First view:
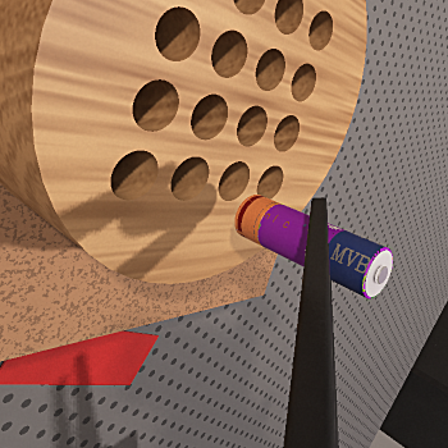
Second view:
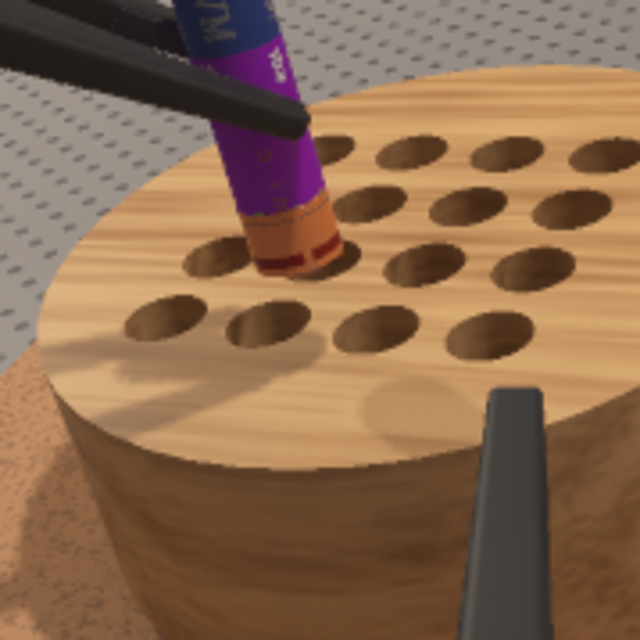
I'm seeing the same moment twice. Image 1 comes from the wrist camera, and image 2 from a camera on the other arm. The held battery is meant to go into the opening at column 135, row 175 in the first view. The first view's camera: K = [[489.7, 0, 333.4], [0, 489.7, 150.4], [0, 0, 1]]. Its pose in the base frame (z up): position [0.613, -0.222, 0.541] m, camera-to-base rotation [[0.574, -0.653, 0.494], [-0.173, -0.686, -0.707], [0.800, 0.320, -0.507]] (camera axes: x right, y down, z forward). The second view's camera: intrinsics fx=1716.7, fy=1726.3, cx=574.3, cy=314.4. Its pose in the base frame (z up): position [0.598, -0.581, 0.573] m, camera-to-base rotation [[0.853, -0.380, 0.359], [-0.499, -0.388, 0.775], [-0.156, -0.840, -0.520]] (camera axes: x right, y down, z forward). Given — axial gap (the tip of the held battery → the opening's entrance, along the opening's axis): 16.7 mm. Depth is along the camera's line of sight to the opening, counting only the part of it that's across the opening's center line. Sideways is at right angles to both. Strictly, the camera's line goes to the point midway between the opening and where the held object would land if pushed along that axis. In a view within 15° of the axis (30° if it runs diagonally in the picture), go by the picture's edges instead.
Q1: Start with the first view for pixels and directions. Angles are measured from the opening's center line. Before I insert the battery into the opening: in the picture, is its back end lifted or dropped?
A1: Lifted

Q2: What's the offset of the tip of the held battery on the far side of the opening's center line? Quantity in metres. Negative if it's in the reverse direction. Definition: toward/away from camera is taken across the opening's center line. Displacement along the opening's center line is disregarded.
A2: 0.0341

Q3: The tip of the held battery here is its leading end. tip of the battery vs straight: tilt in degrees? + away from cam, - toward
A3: +6°

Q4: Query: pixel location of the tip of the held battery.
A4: (250, 215)

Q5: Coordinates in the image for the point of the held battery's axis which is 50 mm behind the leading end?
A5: (379, 273)

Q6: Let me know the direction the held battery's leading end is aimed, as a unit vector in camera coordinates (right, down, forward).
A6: [-0.78, -0.23, 0.58]

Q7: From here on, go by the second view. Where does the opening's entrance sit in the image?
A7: (165, 317)

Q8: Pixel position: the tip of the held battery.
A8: (300, 259)

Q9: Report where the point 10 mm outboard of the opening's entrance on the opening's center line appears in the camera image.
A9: (148, 268)

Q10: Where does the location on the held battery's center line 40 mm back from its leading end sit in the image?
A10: (227, 17)

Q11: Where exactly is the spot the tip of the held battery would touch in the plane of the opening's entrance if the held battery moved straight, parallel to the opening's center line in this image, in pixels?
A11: (324, 346)

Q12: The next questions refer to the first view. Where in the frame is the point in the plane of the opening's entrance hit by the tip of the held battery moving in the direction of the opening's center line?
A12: (215, 196)
